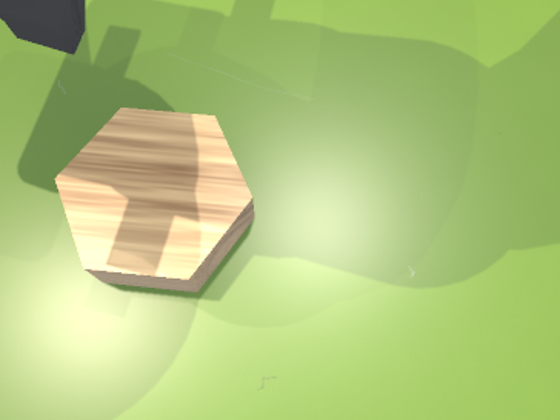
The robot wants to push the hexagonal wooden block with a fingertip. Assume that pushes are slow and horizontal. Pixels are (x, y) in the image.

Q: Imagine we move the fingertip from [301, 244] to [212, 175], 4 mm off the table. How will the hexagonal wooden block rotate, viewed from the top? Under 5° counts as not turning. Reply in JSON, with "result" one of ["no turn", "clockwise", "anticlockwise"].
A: {"result": "anticlockwise"}

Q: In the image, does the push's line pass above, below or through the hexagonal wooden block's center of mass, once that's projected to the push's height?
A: Above it

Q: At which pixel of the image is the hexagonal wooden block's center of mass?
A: [158, 198]
